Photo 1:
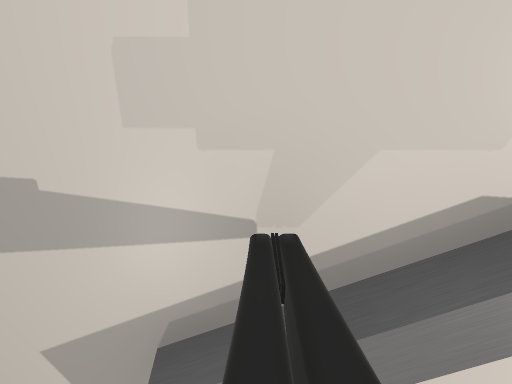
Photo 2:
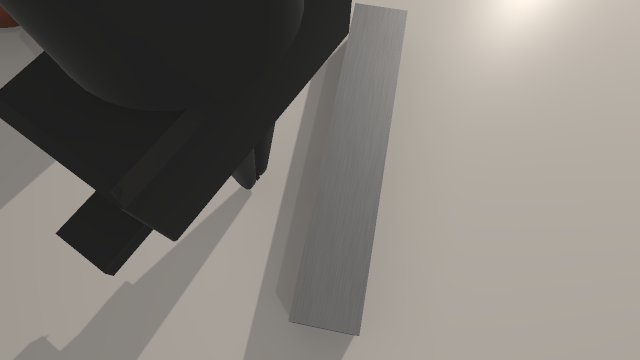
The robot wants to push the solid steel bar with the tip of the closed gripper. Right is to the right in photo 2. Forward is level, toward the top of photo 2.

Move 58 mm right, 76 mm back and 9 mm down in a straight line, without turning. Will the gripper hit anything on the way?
Yes.
